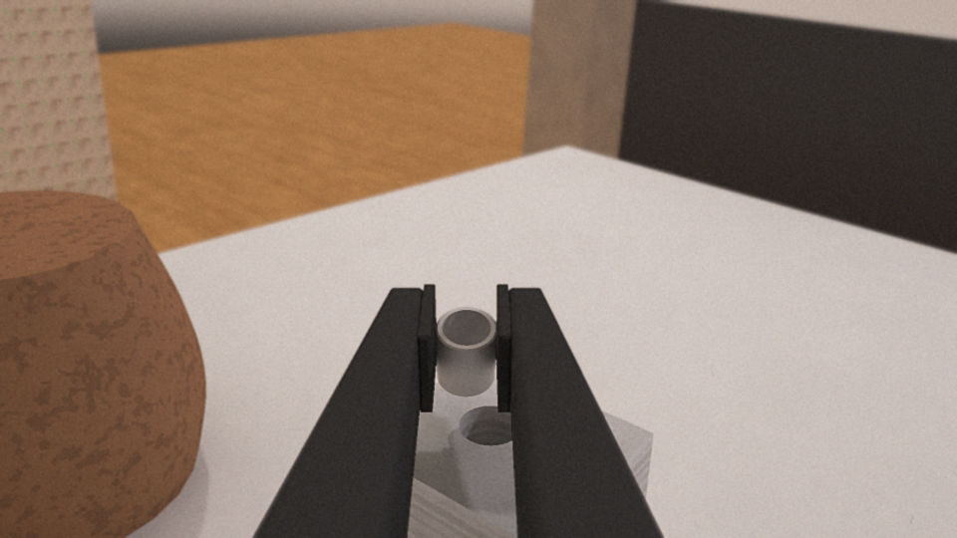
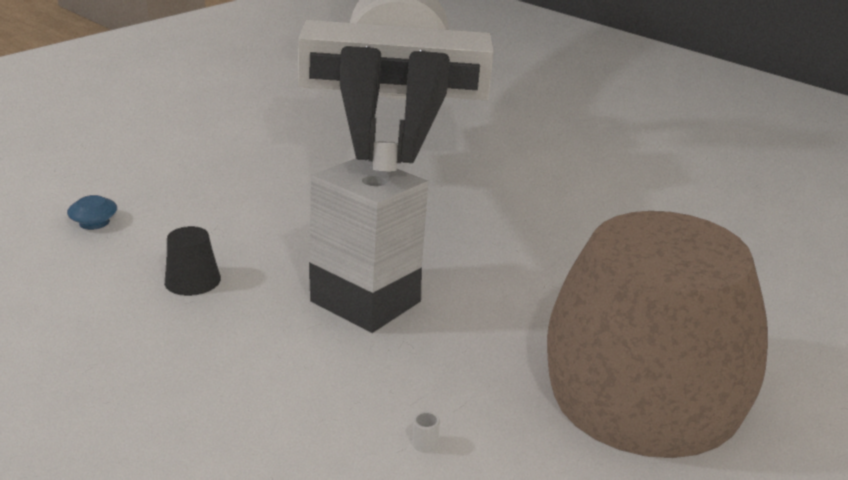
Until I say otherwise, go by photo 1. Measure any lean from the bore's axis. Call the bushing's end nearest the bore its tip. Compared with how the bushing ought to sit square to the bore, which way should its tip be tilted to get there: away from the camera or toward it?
Toward it
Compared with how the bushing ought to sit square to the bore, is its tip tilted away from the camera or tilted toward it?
Away from the camera
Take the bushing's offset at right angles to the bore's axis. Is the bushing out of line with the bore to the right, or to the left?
left
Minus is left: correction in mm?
5.2 mm
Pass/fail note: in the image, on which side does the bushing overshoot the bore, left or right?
Left
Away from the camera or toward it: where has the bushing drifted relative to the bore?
Away from it
